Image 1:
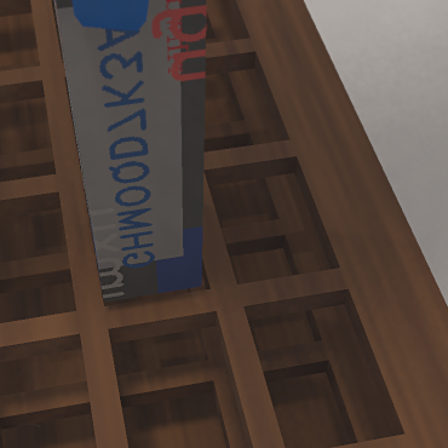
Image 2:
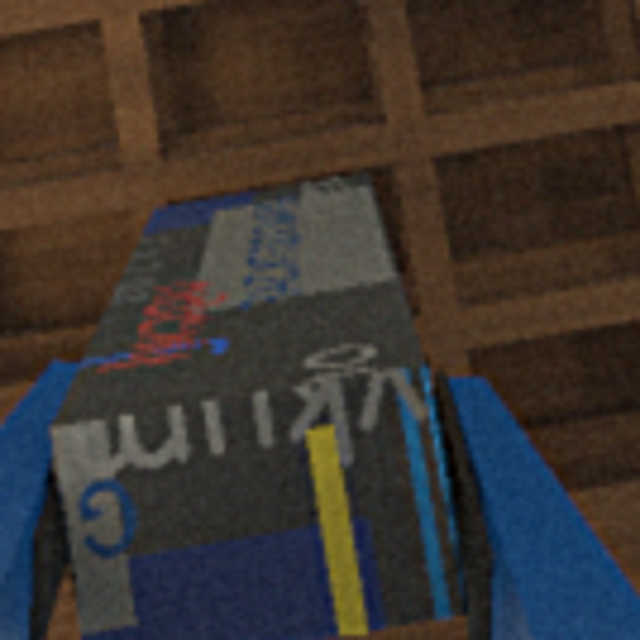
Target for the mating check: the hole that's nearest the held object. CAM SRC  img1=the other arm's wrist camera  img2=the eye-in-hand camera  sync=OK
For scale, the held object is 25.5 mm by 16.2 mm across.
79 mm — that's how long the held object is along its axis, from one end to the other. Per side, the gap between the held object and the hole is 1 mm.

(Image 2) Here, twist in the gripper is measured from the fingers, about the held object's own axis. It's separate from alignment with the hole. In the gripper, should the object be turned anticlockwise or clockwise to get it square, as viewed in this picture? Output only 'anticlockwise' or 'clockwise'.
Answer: clockwise
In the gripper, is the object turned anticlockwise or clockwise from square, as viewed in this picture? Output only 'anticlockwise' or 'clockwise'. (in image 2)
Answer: anticlockwise
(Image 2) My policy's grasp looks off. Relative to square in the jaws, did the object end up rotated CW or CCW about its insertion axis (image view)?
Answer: CCW
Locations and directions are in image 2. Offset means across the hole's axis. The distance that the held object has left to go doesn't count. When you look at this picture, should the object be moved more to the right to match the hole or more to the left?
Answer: right
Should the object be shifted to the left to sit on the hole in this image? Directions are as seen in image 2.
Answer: No
